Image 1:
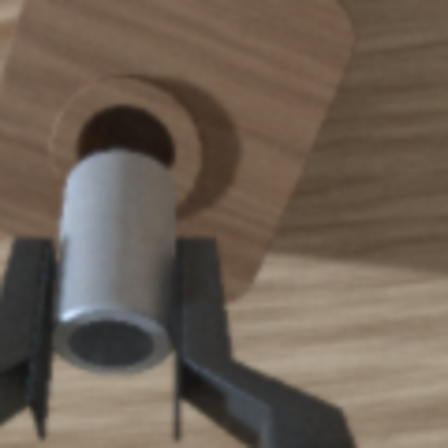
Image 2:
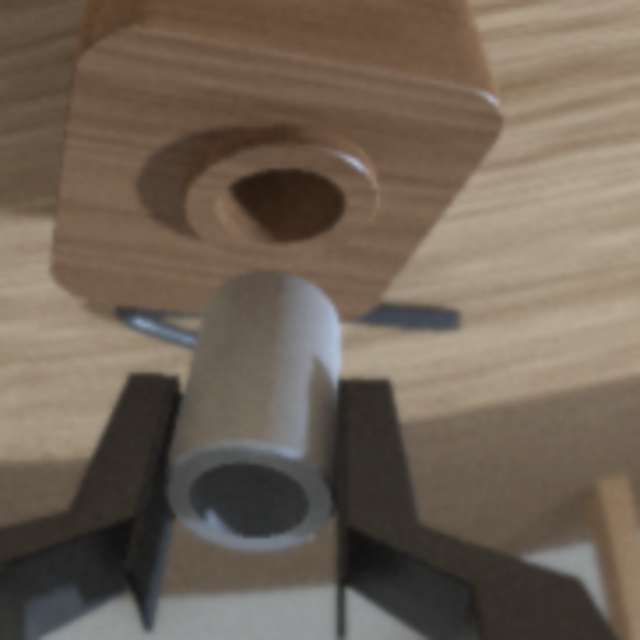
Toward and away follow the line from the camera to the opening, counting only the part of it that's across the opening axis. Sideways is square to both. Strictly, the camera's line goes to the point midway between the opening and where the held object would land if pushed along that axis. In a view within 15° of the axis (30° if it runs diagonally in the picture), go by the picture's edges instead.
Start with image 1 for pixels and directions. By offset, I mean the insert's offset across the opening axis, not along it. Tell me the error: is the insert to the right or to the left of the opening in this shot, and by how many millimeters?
To the right, 2.3 millimeters
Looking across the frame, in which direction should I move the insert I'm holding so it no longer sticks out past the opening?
To the left.
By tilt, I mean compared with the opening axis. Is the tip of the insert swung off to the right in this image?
No.
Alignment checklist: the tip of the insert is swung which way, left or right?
left
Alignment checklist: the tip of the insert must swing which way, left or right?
right
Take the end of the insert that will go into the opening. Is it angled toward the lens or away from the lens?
Toward the lens
